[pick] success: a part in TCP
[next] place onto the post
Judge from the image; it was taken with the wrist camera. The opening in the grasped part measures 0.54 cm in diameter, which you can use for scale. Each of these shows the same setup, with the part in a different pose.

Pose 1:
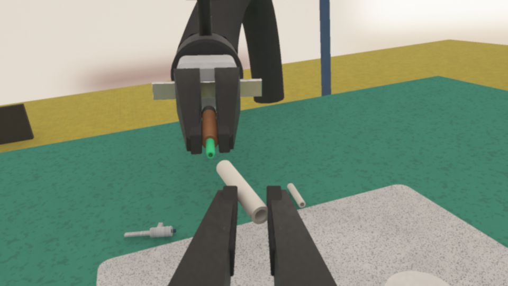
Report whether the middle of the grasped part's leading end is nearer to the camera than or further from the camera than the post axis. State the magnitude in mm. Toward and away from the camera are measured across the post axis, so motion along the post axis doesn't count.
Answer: Further, 2.7 mm
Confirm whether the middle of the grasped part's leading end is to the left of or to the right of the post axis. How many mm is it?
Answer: Right, 6.5 mm
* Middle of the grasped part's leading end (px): (223, 167)
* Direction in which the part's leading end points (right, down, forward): [-0.38, -0.35, 0.85]

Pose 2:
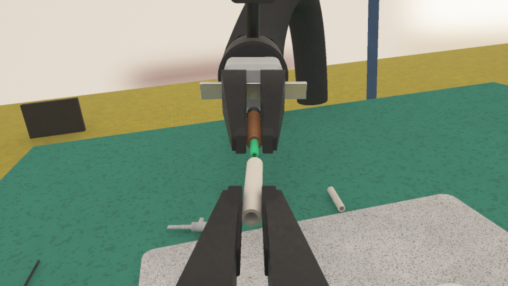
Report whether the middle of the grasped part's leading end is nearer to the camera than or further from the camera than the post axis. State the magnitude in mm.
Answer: Nearer, 1.1 mm
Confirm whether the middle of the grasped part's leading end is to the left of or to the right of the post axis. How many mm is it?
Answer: Right, 0.1 mm
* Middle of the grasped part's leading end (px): (254, 164)
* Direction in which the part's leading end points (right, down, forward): [0.03, -0.40, 0.92]

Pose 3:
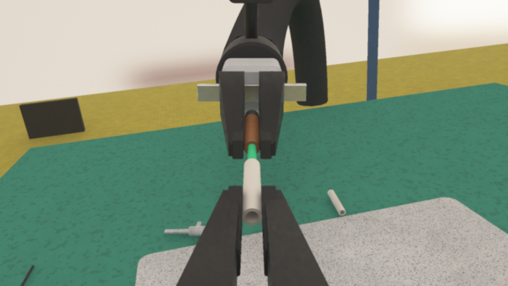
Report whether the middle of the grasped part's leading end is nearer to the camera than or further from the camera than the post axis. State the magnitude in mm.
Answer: 0.0 mm
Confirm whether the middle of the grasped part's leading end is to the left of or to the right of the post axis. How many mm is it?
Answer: 0.0 mm
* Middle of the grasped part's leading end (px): (251, 165)
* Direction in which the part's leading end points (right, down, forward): [-0.01, -0.38, 0.92]

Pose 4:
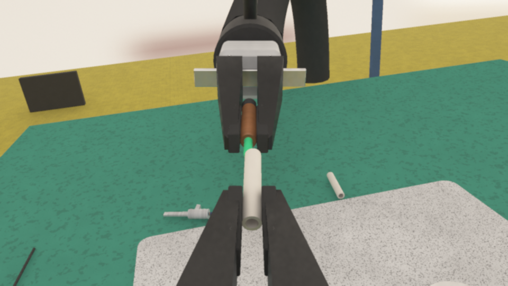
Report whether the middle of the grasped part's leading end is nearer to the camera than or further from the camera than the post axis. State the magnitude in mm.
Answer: Nearer, 2.8 mm
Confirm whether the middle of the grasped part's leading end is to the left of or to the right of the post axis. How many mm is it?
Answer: Right, 2.6 mm
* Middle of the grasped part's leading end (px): (252, 154)
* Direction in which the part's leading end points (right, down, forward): [0.01, -0.56, 0.83]

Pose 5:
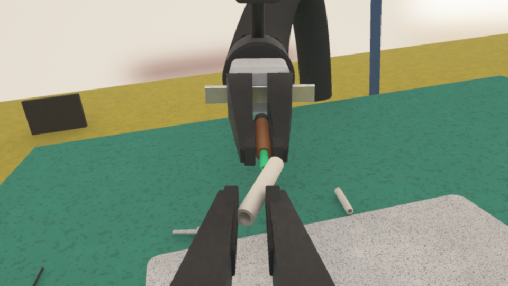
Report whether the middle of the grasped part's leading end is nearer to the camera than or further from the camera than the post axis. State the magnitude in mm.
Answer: Nearer, 4.3 mm
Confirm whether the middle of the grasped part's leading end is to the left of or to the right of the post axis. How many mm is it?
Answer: Right, 6.1 mm
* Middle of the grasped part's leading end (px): (276, 163)
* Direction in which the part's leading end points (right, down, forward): [0.32, -0.41, 0.86]
